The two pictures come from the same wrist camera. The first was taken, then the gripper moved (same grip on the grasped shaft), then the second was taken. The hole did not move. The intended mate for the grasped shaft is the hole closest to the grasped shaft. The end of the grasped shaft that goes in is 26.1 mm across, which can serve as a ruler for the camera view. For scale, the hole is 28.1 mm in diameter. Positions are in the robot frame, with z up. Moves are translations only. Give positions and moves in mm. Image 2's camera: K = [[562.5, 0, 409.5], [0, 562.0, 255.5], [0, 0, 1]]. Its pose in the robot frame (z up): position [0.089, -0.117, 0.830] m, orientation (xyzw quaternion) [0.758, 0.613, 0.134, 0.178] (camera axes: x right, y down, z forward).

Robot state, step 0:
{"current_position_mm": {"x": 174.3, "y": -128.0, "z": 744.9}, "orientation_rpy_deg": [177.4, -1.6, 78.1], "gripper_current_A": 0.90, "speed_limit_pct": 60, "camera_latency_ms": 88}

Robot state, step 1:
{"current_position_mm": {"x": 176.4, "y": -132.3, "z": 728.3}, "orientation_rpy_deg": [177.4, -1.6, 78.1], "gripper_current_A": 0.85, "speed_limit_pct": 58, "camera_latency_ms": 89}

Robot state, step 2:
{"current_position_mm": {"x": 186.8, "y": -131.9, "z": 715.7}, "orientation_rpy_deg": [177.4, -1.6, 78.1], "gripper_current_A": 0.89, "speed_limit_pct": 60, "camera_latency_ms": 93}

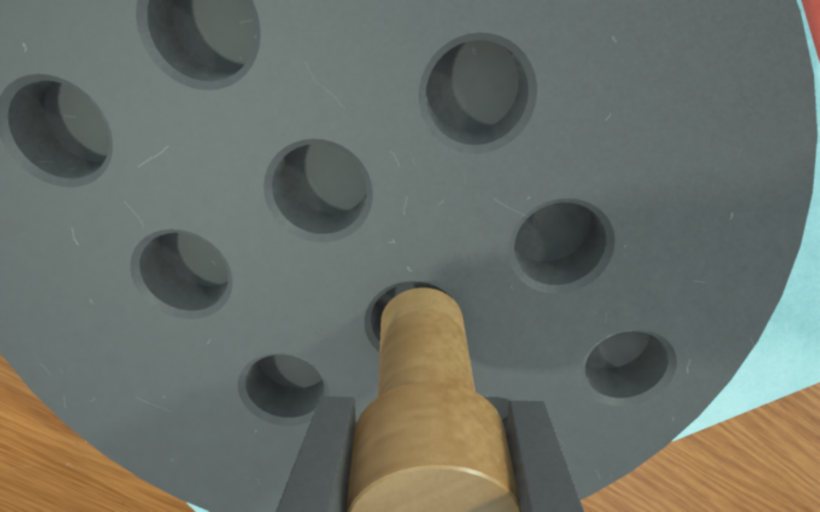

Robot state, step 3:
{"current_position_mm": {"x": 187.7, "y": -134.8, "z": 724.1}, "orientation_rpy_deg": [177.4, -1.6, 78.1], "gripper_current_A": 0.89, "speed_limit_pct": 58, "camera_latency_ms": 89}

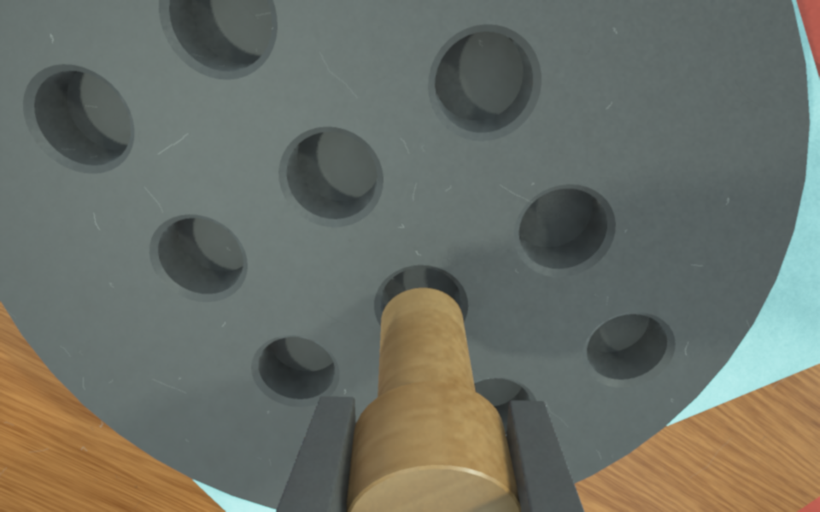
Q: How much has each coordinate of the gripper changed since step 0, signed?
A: {"x": 13.4, "y": -6.8, "z": -20.8}

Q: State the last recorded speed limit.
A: 58%
